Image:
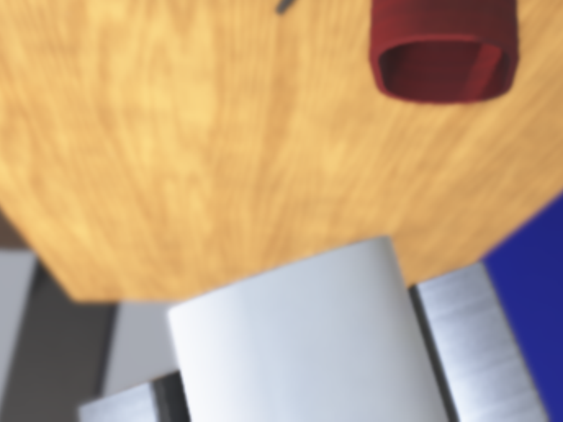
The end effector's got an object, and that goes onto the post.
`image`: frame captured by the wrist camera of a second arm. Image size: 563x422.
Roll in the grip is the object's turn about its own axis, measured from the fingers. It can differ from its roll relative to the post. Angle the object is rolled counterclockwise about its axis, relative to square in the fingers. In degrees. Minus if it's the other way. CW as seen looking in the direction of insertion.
-15
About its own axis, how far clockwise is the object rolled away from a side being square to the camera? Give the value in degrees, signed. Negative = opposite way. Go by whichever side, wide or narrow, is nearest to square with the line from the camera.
4
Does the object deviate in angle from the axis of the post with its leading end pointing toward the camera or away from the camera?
toward
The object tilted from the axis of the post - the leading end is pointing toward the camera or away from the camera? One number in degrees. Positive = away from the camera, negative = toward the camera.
-3
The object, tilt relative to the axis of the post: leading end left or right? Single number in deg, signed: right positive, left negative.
-19
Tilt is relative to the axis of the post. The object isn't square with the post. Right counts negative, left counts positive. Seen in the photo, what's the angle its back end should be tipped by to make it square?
19°
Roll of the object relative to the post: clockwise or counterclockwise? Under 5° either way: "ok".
clockwise
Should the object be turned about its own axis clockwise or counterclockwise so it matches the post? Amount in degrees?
counterclockwise, 15°
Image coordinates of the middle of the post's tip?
(444, 74)
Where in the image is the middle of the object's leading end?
(281, 274)
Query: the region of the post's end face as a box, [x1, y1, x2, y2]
[368, 34, 520, 105]
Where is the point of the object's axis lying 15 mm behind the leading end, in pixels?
(313, 398)
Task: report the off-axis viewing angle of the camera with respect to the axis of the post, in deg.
71°
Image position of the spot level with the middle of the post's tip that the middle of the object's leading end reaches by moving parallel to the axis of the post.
(297, 73)
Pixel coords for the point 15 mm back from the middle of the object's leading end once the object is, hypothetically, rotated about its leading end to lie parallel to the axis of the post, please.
(270, 407)
